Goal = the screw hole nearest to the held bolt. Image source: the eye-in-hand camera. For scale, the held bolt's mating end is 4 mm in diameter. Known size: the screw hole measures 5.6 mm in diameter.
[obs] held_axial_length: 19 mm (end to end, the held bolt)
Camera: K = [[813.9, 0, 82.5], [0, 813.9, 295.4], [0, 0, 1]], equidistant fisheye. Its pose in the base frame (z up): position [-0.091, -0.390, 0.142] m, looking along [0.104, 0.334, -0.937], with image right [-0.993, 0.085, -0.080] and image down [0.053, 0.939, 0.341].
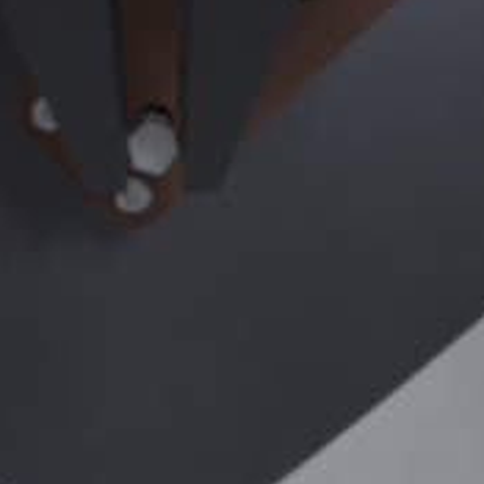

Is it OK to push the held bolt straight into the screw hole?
Yes. It's lined up and straight, so push it straight in.
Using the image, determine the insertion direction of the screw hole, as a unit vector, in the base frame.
[0.00, 0.00, -1.00]
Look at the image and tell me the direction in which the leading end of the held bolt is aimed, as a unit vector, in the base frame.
[0.00, 0.00, -1.00]
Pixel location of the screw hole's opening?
[155, 121]
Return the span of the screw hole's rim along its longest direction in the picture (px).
37
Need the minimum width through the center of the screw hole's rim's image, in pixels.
36
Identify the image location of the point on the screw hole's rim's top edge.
[155, 103]
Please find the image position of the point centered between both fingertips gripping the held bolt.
[153, 151]
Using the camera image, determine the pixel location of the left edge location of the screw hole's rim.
[136, 120]
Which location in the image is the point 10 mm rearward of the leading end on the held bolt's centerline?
[153, 136]
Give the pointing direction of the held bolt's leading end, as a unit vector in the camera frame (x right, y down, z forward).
[0.08, -0.34, 0.94]
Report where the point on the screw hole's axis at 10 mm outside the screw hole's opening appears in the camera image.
[155, 131]
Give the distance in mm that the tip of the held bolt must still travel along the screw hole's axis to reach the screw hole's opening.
Unclear when looking along the axis: roughly 0 to 11 mm. A side view would help.
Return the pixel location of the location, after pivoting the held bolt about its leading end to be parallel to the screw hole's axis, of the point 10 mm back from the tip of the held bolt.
[153, 136]
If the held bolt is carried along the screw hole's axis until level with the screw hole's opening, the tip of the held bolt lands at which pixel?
[152, 119]
